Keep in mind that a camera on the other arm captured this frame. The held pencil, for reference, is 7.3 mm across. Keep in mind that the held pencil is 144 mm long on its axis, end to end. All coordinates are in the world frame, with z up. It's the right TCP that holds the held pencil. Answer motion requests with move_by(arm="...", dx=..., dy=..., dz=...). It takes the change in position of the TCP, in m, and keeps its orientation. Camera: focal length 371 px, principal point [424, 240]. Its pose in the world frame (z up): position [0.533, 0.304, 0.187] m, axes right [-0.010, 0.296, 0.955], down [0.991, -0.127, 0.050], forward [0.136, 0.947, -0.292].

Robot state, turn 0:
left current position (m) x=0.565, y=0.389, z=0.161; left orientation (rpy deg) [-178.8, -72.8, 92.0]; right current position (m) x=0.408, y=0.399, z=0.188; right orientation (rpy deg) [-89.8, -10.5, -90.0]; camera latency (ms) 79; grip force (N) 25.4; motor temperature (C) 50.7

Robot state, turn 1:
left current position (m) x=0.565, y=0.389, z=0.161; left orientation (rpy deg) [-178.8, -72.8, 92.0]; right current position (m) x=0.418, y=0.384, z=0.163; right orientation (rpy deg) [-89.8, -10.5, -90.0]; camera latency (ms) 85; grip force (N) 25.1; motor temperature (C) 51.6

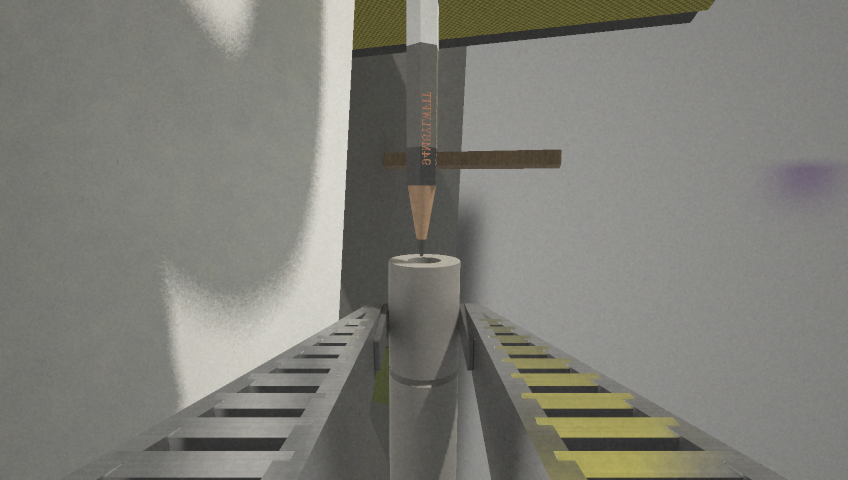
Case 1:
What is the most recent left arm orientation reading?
[-178.8, -72.8, 92.0]
